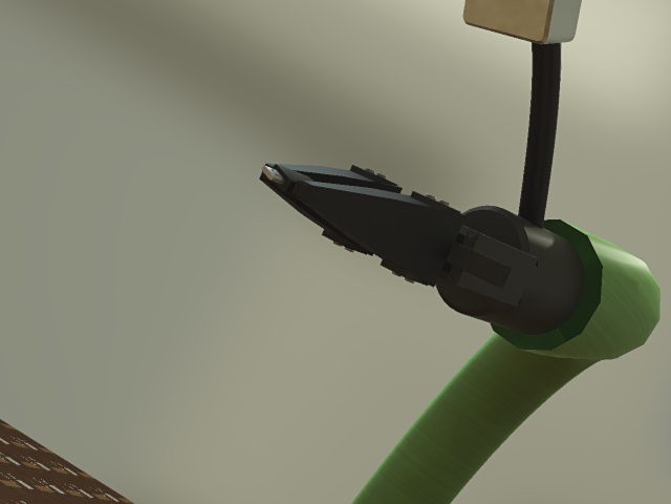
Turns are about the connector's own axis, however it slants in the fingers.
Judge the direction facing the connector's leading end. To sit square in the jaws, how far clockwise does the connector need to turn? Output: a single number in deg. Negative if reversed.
-18

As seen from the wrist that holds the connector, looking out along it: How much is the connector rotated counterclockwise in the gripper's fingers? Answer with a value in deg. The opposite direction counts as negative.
18

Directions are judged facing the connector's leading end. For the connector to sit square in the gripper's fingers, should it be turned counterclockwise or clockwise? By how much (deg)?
18 degrees counterclockwise
